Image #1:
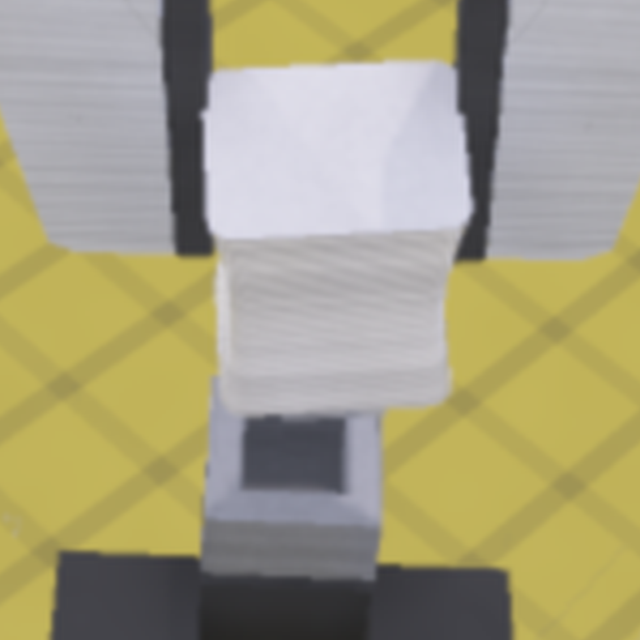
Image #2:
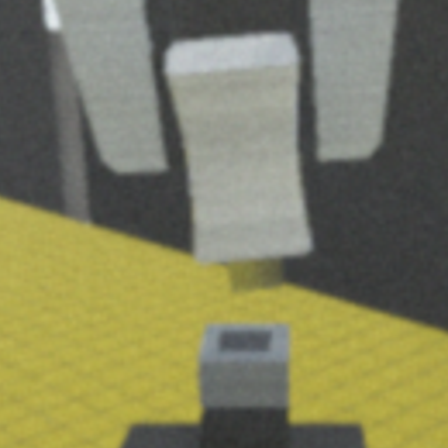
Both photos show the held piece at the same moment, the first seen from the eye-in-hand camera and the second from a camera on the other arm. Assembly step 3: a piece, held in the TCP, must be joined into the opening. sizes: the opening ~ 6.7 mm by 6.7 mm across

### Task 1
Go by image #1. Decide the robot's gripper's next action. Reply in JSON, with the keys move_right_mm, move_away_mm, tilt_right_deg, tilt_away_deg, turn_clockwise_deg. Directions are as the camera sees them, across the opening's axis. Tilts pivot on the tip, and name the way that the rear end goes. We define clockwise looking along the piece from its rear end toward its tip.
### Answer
{"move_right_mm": -1.7, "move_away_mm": 0.4, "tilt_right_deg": 3, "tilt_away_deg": 12, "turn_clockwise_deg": 4}
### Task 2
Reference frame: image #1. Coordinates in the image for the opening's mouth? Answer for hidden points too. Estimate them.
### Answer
(295, 446)
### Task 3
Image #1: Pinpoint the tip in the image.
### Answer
(331, 373)
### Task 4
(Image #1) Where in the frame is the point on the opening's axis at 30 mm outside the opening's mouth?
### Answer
(330, 137)
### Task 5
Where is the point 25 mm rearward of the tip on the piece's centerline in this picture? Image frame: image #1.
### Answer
(334, 176)
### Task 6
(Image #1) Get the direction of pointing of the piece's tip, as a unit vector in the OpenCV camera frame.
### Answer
[-0.03, 0.47, 0.88]
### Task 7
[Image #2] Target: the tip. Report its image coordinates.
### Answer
(256, 277)
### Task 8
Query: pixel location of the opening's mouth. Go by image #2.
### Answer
(245, 339)
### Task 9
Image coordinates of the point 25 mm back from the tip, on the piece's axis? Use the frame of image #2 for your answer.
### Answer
(234, 81)
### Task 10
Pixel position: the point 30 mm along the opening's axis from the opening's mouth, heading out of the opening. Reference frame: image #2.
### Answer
(238, 102)
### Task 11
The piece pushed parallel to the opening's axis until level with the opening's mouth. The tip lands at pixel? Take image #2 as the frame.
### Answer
(257, 341)
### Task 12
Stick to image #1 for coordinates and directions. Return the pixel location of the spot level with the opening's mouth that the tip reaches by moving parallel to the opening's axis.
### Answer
(321, 454)
